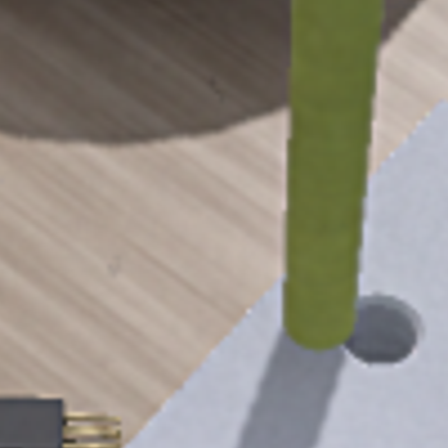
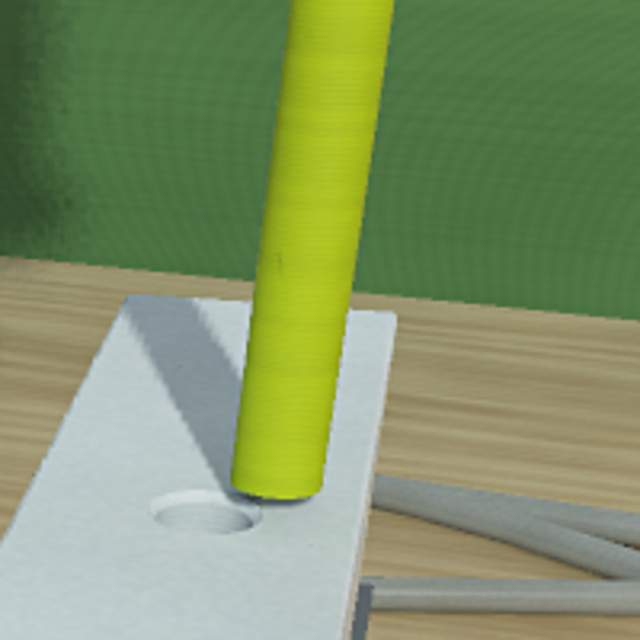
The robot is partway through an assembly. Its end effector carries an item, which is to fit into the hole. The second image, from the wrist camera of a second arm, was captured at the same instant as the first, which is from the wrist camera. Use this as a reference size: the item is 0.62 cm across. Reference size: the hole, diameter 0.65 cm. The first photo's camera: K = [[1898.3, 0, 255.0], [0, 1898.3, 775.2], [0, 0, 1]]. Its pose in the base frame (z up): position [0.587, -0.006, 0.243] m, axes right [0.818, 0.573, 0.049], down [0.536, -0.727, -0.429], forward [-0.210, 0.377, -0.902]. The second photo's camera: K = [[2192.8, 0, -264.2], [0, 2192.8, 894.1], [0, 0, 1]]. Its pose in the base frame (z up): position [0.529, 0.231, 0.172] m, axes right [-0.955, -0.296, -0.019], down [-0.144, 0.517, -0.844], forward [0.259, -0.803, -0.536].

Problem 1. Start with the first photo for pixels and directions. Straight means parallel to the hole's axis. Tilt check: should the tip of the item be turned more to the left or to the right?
left

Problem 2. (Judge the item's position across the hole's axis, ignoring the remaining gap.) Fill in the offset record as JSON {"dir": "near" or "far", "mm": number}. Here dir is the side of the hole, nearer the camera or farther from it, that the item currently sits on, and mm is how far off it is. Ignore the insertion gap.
{"dir": "near", "mm": 0.9}

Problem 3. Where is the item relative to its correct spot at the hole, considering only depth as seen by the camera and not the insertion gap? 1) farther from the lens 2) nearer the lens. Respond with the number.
2

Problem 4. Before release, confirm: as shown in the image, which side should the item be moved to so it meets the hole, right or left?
Right

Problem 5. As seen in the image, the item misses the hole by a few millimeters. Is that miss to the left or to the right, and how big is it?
To the left, 5.3 mm

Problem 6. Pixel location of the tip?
[318, 320]

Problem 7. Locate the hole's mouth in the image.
[380, 330]

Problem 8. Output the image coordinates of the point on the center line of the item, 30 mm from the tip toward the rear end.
[334, 58]

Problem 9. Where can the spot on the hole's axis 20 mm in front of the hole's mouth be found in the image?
[408, 162]

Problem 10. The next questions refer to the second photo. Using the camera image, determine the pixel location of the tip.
[275, 483]

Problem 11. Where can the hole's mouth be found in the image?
[204, 511]

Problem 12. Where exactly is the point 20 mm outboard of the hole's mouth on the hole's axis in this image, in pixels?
[234, 214]

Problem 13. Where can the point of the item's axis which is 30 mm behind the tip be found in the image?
[340, 13]

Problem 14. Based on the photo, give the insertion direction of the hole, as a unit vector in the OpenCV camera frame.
[0.02, 0.84, 0.54]

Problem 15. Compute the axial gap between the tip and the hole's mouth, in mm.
1.2 mm

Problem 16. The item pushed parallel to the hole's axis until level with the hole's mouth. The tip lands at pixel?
[273, 500]

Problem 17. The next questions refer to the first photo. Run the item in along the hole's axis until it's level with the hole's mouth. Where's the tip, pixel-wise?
[317, 330]
